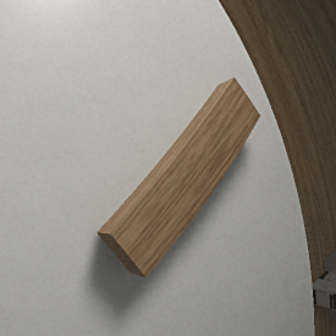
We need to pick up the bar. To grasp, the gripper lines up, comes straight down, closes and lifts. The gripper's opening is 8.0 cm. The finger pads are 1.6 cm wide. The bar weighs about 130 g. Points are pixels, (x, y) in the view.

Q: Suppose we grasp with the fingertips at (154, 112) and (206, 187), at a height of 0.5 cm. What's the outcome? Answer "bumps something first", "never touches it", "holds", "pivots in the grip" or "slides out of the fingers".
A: holds
